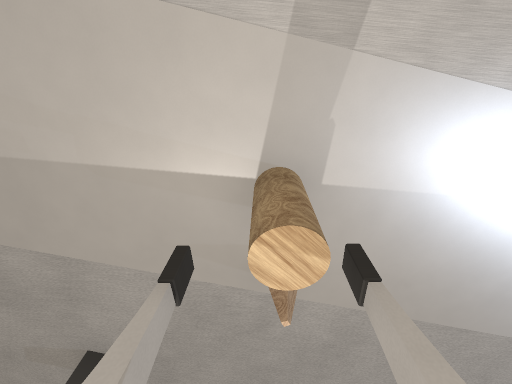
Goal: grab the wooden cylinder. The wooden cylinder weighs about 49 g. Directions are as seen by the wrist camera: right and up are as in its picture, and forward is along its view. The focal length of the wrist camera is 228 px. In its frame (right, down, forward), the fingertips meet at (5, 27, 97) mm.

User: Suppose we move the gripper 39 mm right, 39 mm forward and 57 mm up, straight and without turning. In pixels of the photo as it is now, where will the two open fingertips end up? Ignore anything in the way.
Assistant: (274, 143) and (383, 140)

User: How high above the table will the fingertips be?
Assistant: 20 mm

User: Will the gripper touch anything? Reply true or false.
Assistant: false

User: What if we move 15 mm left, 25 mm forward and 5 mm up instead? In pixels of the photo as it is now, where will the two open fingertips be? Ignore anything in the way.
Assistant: (178, 234) and (297, 232)

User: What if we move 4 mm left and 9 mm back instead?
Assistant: (174, 264) and (341, 262)
